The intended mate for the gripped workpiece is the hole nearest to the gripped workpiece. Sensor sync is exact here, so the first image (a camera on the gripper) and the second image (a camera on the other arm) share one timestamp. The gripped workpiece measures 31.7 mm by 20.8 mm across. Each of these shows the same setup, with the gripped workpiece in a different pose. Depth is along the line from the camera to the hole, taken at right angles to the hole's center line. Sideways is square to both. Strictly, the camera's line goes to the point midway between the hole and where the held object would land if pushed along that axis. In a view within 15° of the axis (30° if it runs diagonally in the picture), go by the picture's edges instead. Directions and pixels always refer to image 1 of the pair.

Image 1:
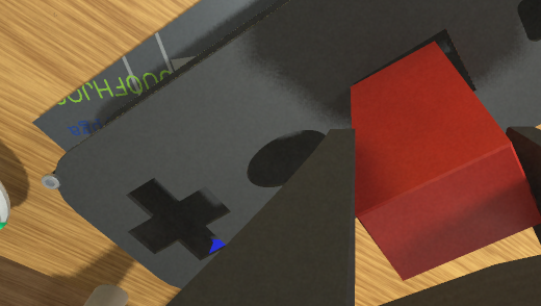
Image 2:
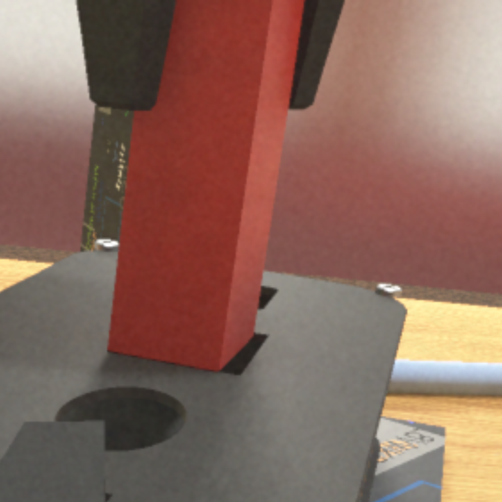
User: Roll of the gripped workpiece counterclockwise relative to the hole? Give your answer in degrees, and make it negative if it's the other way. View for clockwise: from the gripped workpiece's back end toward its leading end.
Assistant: -2.1
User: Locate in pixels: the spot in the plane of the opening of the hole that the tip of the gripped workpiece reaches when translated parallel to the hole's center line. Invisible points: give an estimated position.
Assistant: x=405, y=89
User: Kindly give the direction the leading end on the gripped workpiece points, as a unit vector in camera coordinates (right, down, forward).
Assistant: [-0.05, -0.49, 0.87]

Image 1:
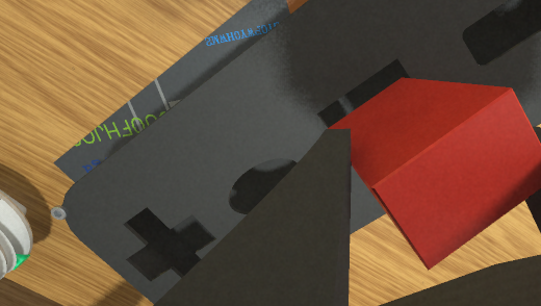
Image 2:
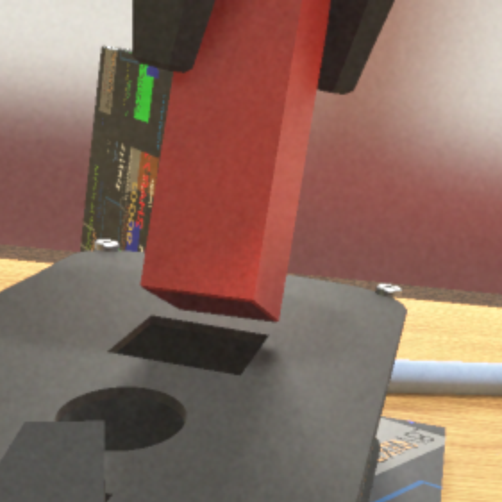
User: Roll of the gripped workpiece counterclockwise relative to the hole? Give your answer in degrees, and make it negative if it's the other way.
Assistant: -3.1
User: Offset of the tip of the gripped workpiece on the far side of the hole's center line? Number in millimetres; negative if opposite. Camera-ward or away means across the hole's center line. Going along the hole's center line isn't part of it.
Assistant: 2.4
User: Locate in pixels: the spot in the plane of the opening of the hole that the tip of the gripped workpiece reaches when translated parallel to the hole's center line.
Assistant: x=379, y=120
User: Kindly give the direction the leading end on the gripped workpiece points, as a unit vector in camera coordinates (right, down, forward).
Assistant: [-0.21, -0.19, 0.96]

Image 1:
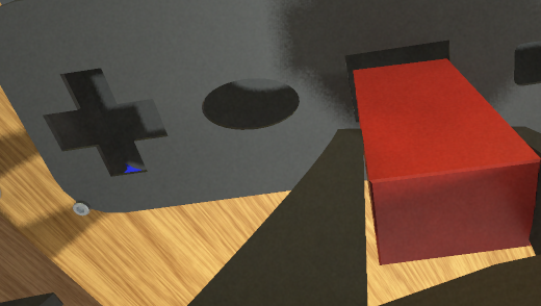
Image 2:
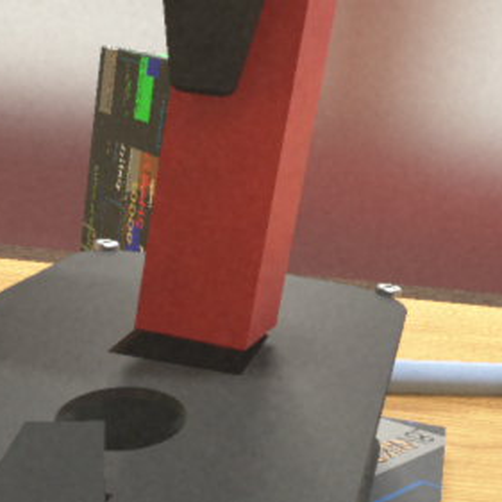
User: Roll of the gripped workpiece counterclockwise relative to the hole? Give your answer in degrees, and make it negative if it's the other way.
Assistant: -2.4
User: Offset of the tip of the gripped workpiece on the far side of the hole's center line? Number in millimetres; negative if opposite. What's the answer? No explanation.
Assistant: 2.6
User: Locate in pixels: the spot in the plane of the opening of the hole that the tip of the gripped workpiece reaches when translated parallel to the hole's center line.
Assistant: x=400, y=90
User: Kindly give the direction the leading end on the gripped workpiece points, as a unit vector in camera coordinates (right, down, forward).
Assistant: [-0.07, -0.46, 0.89]

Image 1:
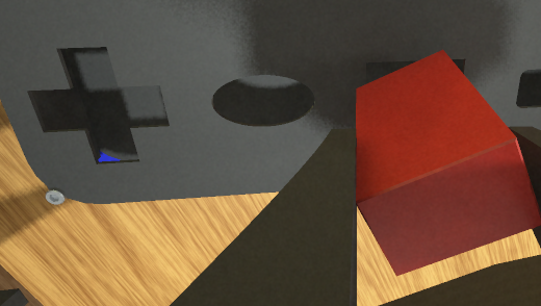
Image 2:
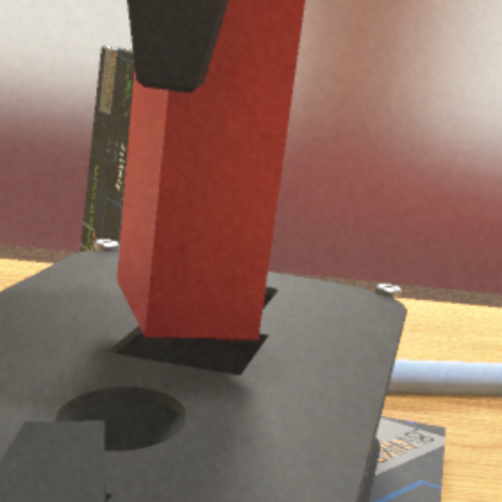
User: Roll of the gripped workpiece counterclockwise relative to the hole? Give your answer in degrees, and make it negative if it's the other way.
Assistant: 24.3
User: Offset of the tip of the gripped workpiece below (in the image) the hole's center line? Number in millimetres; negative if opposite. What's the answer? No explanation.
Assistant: -1.9
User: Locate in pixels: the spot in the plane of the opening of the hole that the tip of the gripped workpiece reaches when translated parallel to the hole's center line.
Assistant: x=406, y=89
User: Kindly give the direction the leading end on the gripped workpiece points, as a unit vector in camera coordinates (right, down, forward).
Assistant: [-0.01, -0.44, 0.90]

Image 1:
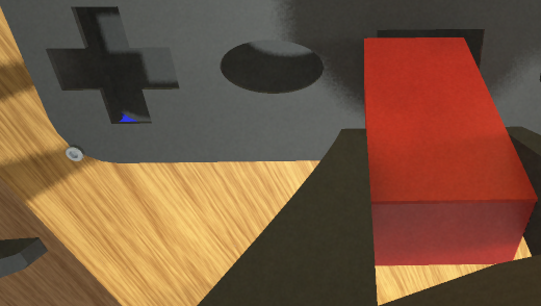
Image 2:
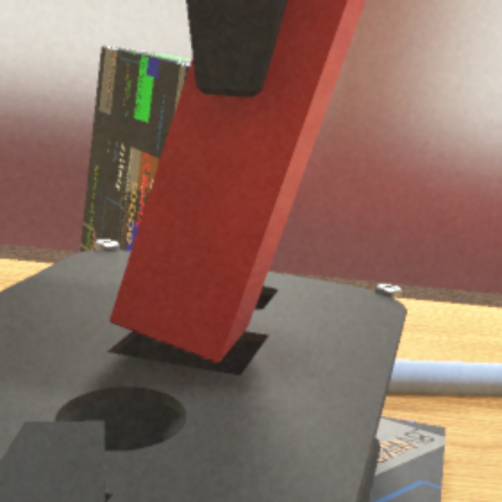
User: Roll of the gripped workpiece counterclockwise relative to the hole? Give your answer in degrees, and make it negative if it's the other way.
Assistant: 0.0
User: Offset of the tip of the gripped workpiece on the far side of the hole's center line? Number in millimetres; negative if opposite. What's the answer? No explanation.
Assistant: -4.0
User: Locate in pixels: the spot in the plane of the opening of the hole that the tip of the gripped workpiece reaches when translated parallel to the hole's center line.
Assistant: x=410, y=62
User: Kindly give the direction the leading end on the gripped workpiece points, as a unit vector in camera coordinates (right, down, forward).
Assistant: [-0.02, -0.65, 0.76]
